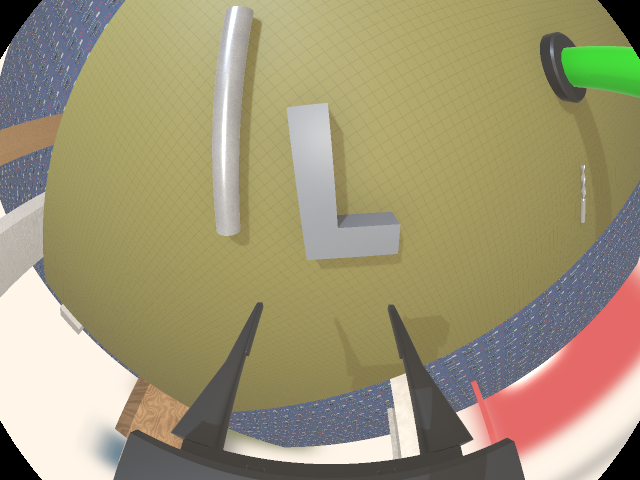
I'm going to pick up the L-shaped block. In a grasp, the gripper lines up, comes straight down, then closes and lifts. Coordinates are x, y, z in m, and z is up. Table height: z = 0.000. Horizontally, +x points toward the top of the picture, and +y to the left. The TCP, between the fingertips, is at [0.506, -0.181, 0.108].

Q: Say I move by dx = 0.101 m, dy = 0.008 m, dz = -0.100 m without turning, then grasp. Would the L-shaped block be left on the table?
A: No

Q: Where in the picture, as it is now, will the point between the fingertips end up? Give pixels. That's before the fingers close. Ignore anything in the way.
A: [317, 115]

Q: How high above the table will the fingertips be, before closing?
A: 0.008 m

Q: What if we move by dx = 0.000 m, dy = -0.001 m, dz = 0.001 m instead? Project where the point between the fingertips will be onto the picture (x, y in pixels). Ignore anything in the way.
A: [326, 308]

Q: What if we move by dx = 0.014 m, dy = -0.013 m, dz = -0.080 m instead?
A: [342, 224]

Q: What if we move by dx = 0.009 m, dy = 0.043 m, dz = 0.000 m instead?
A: [248, 291]

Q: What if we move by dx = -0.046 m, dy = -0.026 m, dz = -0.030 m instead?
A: [358, 320]
